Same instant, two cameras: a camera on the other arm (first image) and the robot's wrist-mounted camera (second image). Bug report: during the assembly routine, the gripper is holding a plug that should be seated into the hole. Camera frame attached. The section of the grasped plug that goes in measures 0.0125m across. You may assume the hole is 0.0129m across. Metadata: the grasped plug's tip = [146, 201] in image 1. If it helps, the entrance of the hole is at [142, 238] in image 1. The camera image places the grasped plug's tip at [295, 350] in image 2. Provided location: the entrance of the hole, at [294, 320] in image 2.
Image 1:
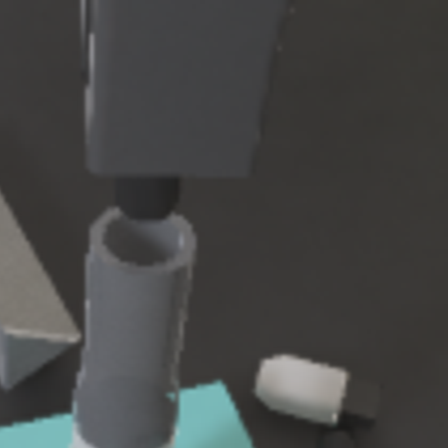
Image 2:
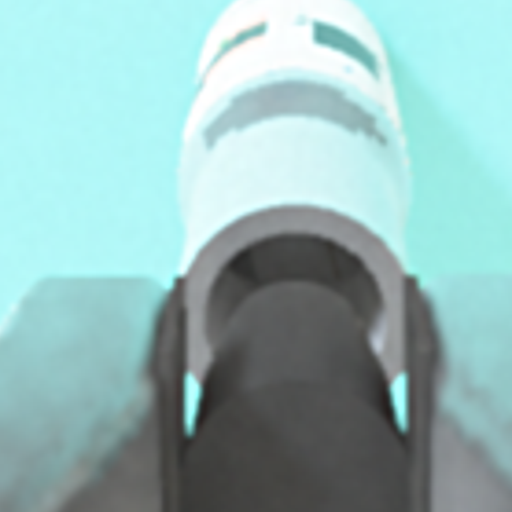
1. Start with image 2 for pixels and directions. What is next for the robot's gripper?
It's lined up and straight, so guide it straight in.
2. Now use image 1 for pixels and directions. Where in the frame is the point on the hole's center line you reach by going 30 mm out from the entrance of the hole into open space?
[156, 84]
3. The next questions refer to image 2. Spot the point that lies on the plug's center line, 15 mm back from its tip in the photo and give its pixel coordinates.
[295, 417]
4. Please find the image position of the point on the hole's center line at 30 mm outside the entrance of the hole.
[295, 454]
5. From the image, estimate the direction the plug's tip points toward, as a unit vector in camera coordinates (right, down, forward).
[0.06, -0.25, 0.97]
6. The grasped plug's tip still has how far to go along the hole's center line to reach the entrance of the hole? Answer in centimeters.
0.78 cm
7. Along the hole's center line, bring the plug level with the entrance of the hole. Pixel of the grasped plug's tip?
[295, 319]
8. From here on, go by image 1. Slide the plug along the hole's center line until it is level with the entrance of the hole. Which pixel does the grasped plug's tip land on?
[142, 238]
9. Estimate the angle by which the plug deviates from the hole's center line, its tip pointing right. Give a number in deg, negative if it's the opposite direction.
0
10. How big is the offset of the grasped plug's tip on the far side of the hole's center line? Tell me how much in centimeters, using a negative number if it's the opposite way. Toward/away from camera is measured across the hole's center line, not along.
0.00
